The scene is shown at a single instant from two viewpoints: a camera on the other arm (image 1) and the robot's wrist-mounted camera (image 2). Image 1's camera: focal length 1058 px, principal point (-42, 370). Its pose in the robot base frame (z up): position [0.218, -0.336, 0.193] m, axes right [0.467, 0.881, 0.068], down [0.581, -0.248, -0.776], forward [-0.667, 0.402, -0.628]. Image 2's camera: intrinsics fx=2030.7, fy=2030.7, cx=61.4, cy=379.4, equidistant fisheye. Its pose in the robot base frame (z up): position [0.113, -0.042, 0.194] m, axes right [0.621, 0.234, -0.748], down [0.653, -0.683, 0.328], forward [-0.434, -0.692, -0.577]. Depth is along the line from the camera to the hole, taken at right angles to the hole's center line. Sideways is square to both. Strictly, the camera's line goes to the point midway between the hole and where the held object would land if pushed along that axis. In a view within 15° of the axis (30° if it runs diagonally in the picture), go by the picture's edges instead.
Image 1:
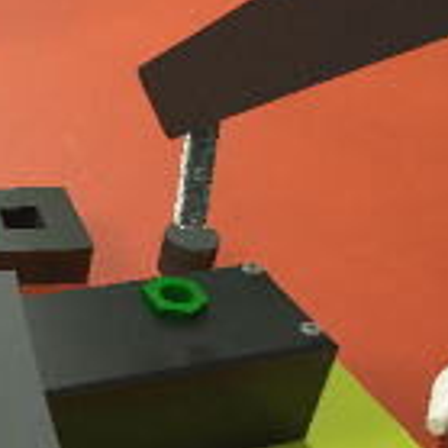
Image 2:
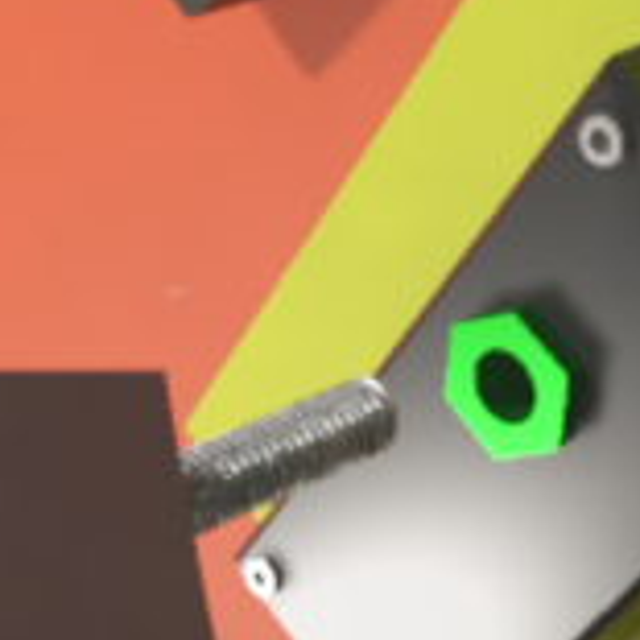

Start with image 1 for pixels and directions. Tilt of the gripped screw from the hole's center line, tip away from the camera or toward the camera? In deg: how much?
toward, 1 degree
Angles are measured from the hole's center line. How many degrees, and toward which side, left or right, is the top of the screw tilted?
5 degrees, left
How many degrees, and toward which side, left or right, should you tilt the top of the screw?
5 degrees, right
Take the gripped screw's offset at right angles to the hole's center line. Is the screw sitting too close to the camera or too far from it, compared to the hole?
Too far
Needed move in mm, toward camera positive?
3.8 mm
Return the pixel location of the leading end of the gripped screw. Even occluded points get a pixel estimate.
(189, 222)
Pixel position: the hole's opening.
(176, 293)
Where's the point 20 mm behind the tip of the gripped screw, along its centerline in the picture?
(200, 147)
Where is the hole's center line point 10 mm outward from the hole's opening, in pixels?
(184, 260)
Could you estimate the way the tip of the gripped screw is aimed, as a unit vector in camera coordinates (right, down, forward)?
[0.01, 0.81, 0.59]
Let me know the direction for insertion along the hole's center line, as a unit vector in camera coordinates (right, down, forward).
[-0.07, 0.78, 0.63]
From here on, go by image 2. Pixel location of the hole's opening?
(504, 387)
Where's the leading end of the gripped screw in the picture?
(372, 413)
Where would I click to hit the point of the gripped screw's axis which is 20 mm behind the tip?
(214, 483)
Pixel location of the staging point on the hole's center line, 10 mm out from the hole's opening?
(443, 420)
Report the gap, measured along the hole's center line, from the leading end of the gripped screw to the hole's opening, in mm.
18.6 mm
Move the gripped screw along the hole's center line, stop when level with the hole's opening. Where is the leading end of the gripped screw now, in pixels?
(490, 352)
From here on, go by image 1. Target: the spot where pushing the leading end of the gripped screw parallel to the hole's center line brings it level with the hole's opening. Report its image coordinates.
(174, 285)
